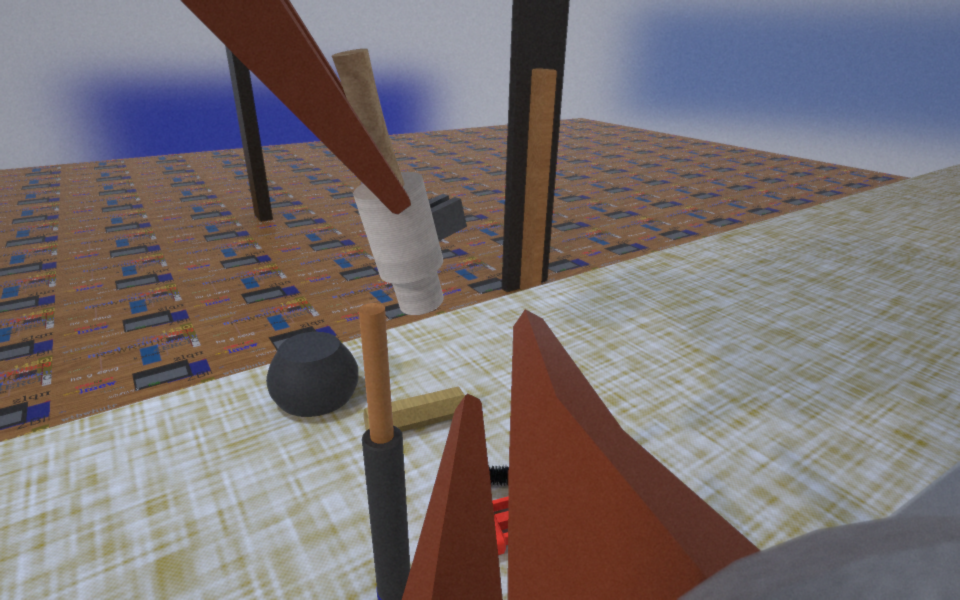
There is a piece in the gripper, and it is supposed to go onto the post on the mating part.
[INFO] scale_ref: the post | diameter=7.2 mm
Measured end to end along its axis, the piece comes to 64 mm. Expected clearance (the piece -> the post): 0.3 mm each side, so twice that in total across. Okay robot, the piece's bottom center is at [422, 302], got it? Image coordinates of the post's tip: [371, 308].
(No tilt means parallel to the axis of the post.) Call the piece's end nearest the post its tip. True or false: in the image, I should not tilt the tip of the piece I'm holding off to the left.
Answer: False
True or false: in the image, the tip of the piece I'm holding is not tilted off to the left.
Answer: True
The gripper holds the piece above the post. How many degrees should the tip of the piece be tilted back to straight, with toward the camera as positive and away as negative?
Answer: +4°
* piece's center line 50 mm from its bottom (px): [368, 119]
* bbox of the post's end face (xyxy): [358, 303, 384, 314]
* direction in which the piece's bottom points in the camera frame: [0.18, 0.83, 0.52]
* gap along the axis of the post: 2 mm
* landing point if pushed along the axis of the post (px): [422, 309]
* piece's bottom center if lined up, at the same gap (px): [371, 302]
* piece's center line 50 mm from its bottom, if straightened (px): [415, 111]
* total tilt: 13°
